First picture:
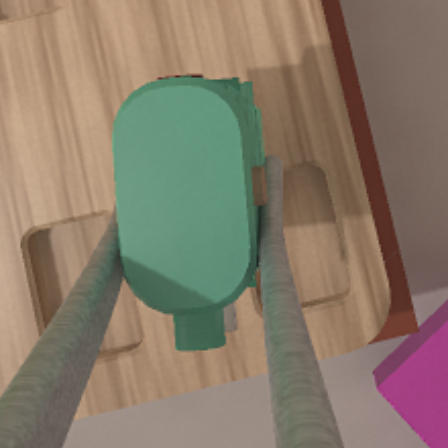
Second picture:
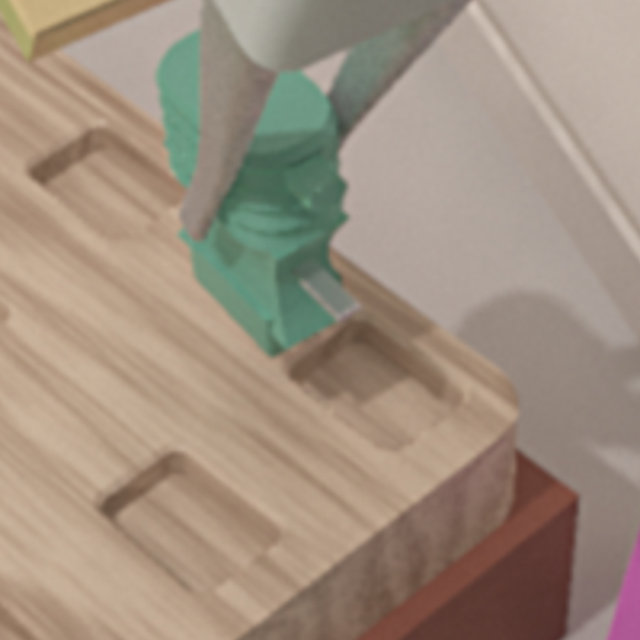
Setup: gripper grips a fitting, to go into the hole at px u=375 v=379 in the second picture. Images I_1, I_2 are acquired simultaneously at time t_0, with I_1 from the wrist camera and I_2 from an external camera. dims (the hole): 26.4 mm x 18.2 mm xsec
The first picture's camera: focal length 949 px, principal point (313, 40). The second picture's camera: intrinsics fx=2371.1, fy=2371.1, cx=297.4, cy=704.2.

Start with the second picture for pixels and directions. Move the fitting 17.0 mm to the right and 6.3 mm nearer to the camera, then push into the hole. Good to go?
Not yet. Roll the fitting 8° anticlockwise, as seen from its back end. Then make that move, and push it straight in.
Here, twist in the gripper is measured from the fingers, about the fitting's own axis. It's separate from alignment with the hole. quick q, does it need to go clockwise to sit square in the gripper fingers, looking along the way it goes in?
yes
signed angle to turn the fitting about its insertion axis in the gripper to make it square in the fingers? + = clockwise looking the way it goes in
+3°
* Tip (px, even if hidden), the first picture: (225, 173)
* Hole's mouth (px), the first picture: (292, 240)
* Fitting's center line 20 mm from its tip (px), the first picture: (209, 181)
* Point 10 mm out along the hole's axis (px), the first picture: (291, 247)
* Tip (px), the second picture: (268, 299)
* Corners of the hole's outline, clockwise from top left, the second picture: (281, 367), (360, 310), (471, 392), (392, 452)
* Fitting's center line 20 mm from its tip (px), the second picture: (258, 210)
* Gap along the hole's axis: 13.5 mm
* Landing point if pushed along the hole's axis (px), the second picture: (272, 356)
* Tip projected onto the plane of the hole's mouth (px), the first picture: (231, 169)
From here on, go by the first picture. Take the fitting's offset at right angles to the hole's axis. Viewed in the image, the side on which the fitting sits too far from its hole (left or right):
Left
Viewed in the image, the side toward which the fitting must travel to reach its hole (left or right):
Right
